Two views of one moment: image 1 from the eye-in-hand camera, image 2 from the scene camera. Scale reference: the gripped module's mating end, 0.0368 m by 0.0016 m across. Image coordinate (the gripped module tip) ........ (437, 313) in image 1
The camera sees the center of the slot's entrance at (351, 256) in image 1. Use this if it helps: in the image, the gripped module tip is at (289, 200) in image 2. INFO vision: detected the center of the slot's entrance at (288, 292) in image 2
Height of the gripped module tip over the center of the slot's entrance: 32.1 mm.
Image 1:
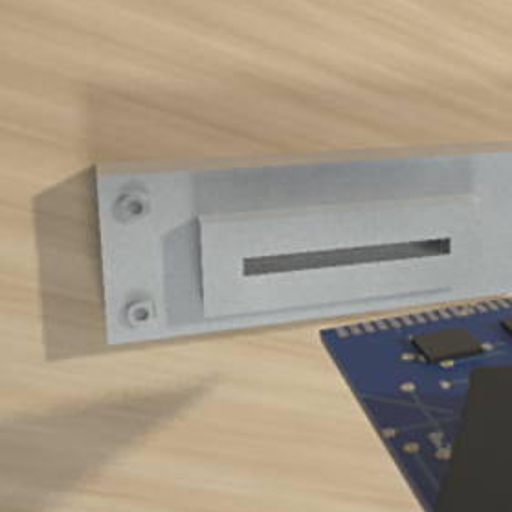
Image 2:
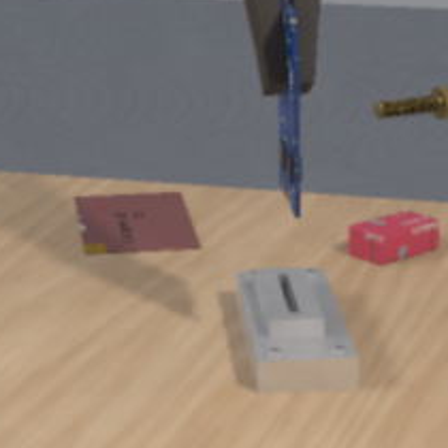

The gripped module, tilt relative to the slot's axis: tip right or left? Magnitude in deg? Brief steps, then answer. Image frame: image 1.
Tip at (437, 313)
10 mm back along its center line: (460, 338)
If it were straight, that would be at (459, 338)
The difference has a component of 1.3 px right
At about 6.52 px/mm, that's 1.3 / 6.52 = 0.2 mm
Its tail end leans asin(0.2 / 10) = 1° that way, so its tip points left
Final answer: left, 1 degree

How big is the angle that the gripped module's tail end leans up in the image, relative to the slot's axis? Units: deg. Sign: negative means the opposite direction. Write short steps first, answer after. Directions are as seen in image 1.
Tip at (437, 313)
10 mm back along its center line: (460, 338)
If it were straight, that would be at (459, 338)
The difference has a component of 0.4 px down in the image
At about 6.34 px/mm, that's 0.4 / 6.34 = 0.1 mm
Its tail end leans asin(0.1 / 10) = 1° that way, so its tip points up in the image
Final answer: -1
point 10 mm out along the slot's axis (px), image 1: (365, 273)
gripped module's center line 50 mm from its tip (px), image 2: (288, 43)
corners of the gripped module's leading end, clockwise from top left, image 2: (279, 184), (284, 183), (300, 218), (295, 218)
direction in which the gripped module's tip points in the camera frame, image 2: [0.01, 0.94, 0.33]
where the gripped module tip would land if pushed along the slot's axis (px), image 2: (290, 298)
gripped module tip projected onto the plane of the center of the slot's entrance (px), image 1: (381, 252)
